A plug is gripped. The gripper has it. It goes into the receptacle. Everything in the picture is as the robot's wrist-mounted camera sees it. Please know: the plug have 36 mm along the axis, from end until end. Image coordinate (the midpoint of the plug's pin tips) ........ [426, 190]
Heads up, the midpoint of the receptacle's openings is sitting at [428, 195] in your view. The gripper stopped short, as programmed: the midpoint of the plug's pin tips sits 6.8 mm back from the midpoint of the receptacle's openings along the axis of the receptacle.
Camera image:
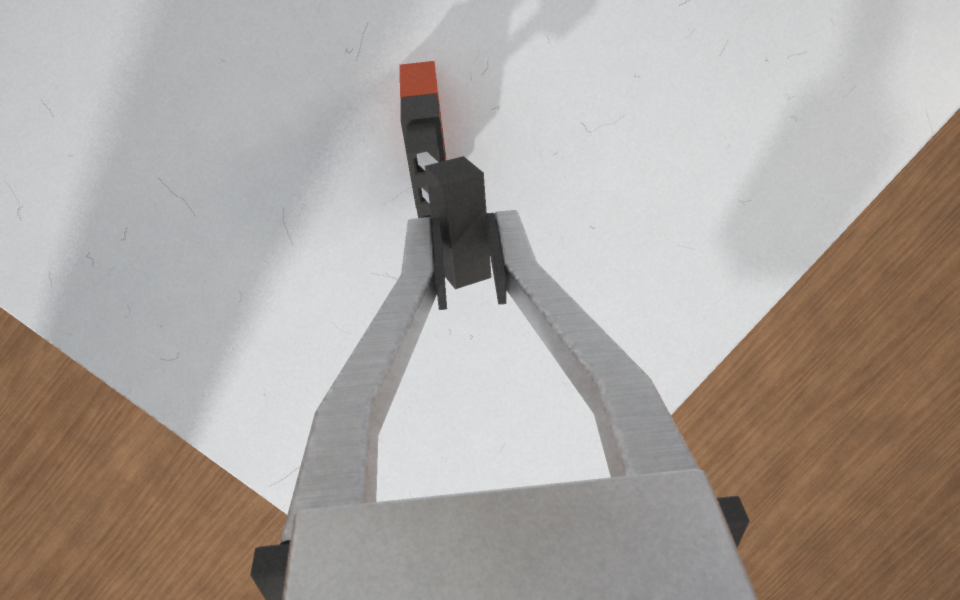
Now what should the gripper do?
Swing the plug's back end 20 degrees left and 8 degrees farther from the camera, pivoting on its leading end. Turn it 2 degrees counterclockwise, as seen from its back end. Move the plug 6.2 mm farther from the camera. Then guide it straight in.

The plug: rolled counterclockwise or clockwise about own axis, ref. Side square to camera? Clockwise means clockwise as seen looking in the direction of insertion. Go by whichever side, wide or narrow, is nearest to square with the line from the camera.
clockwise

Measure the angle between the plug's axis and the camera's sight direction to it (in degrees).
30

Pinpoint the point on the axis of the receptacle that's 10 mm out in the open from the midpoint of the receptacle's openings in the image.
[429, 210]

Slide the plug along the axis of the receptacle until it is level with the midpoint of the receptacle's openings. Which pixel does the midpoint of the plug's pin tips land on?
[426, 180]

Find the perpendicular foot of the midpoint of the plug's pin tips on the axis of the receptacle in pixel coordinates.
[429, 205]
